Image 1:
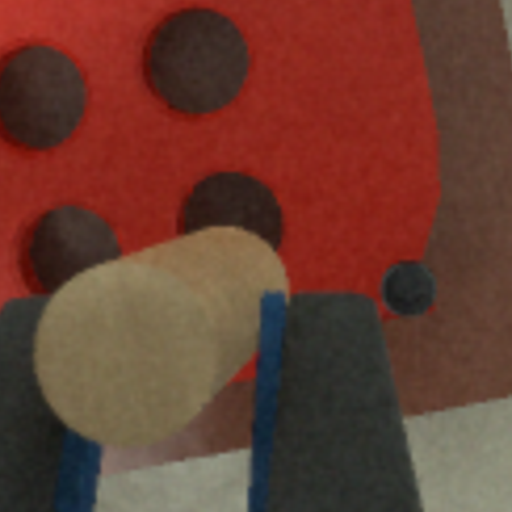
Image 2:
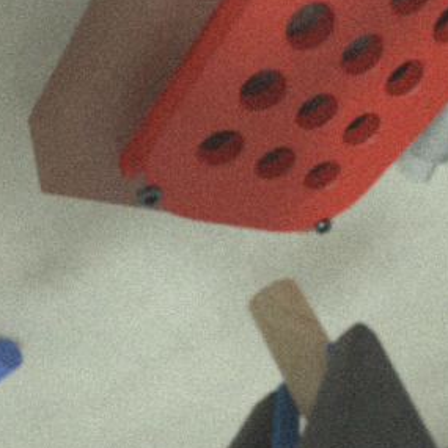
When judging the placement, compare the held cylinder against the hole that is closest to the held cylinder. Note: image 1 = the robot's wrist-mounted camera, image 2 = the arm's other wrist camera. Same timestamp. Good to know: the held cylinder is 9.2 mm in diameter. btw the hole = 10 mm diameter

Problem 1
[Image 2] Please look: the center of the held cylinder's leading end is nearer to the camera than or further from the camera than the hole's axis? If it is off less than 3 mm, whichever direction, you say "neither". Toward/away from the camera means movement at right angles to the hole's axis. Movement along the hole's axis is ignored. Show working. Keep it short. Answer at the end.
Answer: Tip at (273, 296), hole at (222, 150)
Gap along the axis ≈ 34.9 mm
Pushed straight in, it lands at (207, 158)
Its miss has a component of 0.5 px further from the camera
Scale that way ≈ 3.31 px/mm
Offset = 0.5 / 3.31 = 0.2 mm
Answer: neither
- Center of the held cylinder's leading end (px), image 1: (223, 291)
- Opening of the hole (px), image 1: (229, 226)
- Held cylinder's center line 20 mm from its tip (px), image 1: (173, 323)
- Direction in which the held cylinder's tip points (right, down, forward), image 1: [0.07, -0.14, 0.99]
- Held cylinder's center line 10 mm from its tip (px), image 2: (301, 347)
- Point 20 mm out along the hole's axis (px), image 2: (258, 221)
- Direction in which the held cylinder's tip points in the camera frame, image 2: [-0.48, -0.66, 0.57]
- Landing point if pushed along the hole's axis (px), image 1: (263, 241)
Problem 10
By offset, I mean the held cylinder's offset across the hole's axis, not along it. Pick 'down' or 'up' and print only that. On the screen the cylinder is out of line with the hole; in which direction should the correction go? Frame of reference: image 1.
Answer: up
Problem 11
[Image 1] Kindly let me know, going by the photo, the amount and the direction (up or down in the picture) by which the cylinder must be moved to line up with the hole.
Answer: Up, 1.4 mm
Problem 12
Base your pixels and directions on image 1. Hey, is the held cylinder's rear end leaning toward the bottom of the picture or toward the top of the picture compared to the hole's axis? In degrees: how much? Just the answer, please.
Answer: Up, 2 degrees
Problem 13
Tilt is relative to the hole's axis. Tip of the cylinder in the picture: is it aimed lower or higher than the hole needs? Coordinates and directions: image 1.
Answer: lower
